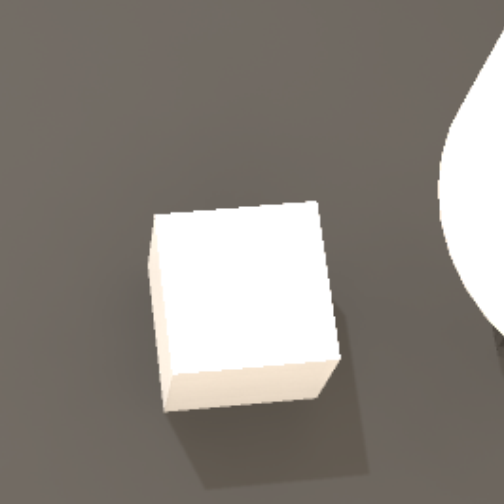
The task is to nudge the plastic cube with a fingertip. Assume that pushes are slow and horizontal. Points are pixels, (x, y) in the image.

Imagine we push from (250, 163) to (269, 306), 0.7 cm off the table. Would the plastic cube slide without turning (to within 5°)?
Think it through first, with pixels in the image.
In the image, it goes mostly down.
The center of mass is at (238, 309). Projected to the push's height, it's at (234, 321).
The push's line passes right of the center of mass.
Pushing down, right of the center of mass, turns it clockwise.
Answer: No
